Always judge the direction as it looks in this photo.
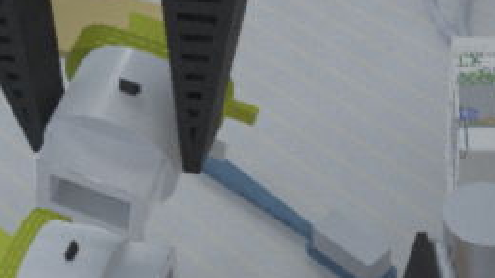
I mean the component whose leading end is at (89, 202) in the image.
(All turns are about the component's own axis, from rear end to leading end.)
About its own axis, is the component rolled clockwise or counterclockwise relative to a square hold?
Clockwise
